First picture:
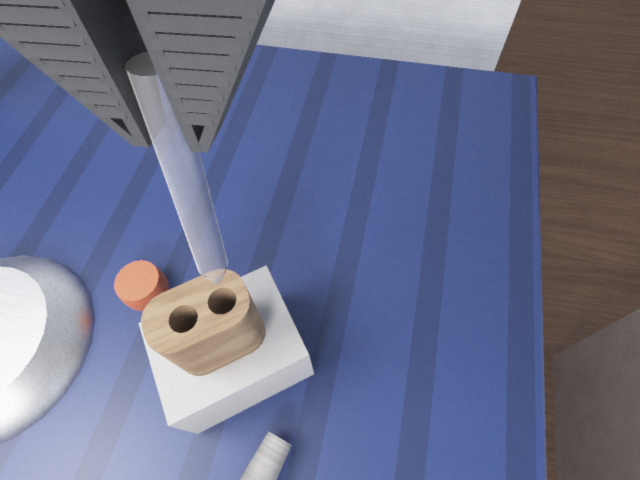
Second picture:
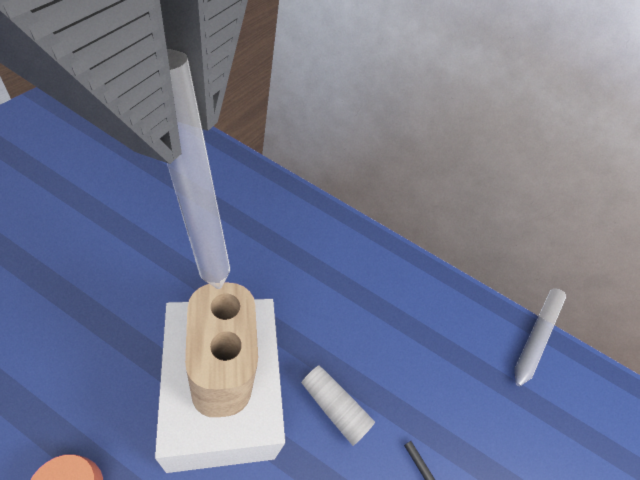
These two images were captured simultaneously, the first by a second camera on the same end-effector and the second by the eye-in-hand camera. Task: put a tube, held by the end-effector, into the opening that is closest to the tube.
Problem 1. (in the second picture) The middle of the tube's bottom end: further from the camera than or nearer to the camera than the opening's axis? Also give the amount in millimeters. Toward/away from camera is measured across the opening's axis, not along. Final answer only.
2.6 mm further

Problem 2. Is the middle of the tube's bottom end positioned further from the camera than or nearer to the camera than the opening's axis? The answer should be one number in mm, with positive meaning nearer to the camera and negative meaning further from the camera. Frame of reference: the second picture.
-2.6

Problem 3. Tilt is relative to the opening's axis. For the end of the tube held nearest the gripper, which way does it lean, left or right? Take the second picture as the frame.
left

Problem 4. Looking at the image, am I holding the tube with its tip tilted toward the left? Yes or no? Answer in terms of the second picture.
No

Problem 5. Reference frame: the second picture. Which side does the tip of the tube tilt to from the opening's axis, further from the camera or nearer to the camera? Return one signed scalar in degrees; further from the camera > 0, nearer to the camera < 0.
-7

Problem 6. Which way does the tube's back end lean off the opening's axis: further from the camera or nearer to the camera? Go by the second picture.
Further
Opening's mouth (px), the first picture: (222, 300)
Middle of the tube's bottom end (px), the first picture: (217, 280)
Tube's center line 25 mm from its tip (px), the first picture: (205, 242)
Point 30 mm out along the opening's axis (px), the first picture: (202, 272)
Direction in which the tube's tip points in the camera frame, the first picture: [-0.02, 0.63, 0.77]
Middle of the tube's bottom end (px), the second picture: (218, 286)
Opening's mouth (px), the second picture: (225, 306)
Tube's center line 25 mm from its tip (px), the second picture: (208, 245)
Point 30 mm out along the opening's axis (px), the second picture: (226, 270)
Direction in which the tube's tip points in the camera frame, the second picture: [-0.03, 0.67, 0.74]
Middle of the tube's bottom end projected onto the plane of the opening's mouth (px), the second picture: (218, 301)
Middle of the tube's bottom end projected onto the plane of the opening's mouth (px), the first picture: (225, 292)

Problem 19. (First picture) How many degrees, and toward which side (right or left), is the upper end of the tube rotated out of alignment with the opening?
3° to the right

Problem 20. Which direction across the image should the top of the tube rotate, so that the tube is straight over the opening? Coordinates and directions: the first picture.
Left
